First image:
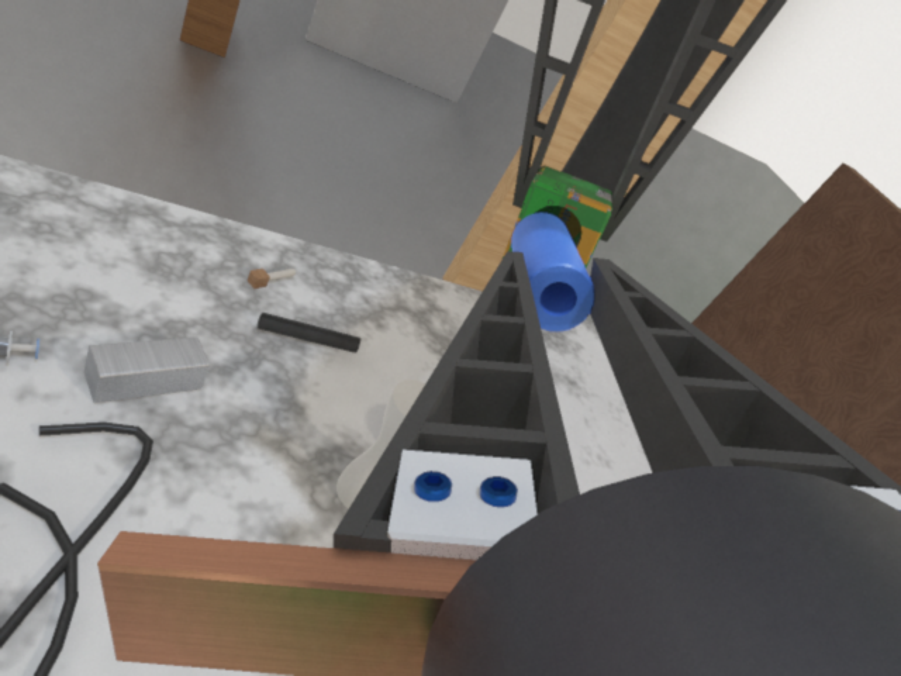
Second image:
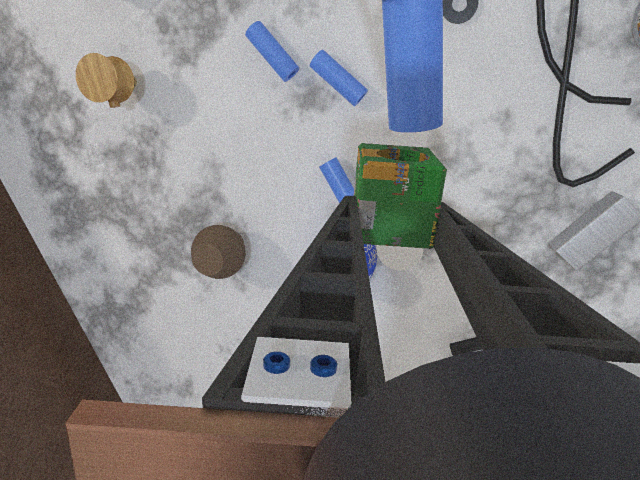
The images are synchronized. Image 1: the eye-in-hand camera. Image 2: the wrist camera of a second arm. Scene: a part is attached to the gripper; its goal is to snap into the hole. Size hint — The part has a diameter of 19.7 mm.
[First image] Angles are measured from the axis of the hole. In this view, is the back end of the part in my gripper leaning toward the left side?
No

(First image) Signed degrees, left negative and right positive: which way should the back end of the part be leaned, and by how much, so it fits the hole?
-11°

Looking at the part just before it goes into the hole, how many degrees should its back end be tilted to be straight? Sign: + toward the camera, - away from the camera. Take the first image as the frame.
-4°

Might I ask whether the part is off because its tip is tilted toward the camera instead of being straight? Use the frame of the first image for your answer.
No

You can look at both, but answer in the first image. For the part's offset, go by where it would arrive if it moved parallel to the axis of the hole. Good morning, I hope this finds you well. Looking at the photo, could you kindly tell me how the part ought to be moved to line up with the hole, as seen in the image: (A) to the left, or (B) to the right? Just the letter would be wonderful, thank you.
B

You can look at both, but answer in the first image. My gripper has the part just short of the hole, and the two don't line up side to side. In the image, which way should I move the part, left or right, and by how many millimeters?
Right, 3.4 mm

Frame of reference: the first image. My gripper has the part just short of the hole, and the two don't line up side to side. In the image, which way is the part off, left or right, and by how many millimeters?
Left, 3.4 mm

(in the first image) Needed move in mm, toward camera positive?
1.0 mm

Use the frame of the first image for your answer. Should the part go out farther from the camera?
No

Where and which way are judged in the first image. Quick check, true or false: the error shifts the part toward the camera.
False
